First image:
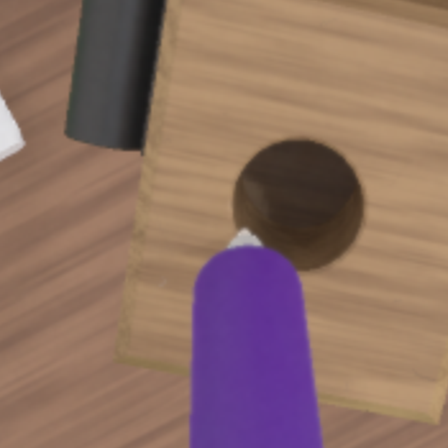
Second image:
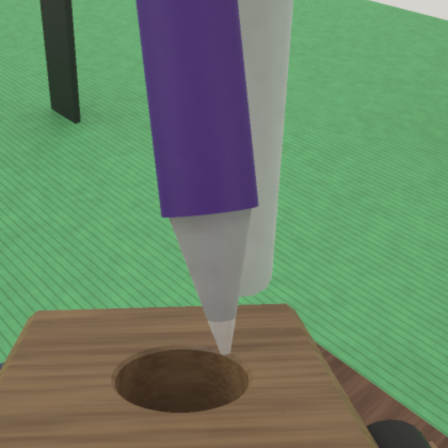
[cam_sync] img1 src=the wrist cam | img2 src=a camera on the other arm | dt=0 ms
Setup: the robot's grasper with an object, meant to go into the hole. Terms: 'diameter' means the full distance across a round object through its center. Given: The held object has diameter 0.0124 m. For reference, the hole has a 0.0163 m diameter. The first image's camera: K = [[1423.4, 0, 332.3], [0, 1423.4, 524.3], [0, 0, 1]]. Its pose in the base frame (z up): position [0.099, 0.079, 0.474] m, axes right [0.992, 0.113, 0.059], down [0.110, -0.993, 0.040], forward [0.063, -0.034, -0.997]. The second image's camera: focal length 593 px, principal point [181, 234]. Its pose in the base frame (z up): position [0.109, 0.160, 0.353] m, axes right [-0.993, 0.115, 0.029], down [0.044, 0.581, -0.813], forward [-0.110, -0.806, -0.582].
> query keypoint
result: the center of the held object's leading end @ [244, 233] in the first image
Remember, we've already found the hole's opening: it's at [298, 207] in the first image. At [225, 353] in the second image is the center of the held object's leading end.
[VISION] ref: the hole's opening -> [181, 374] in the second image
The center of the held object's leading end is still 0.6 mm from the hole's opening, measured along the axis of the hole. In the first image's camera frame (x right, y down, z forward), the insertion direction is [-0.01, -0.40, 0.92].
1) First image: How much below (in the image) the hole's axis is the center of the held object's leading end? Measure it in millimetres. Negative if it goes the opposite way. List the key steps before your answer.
Leading end at [244, 233], hole at [298, 207]
Gap along the axis ≈ 0.6 mm
Pushed straight in, it lands at [244, 232]
Its miss has a component of 25.4 px toward the bottom of the picture
Scale that way ≈ 8.1 px/mm
Offset = 25.4 / 8.1 = 3.1 mm
Answer: 3.1
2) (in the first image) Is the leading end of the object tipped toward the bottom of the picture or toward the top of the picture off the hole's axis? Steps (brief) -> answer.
Leading end at [244, 233]
50 mm back along its center line: [255, 436]
If it were straight, that would be at [221, 349]
The difference has a component of 89.6 px toward the bottom of the picture
At about 10.25 px/mm, that's 89.6 / 10.25 = 8.7 mm
Its rear end leans asin(8.7 / 50) = 10° that way, so its leading end points toward the top of the picture
Answer: Up
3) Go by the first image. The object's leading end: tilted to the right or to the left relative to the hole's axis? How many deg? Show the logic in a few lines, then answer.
Leading end at [244, 233]
50 mm back along its center line: [255, 436]
If it were straight, that would be at [221, 349]
The difference has a component of 31.5 px to the right
At about 10.75 px/mm, that's 31.5 / 10.75 = 2.9 mm
Its rear end leans asin(2.9 / 50) = 3° that way, so its leading end points to the left
Answer: Left, 3°
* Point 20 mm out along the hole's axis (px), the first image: [296, 242]
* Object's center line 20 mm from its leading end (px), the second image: [208, 199]
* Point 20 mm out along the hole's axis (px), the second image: [179, 215]
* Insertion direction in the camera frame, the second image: [0.02, 0.97, 0.25]
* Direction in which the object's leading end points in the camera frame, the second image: [0.11, 0.99, 0.09]
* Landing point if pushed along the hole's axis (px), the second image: [225, 357]
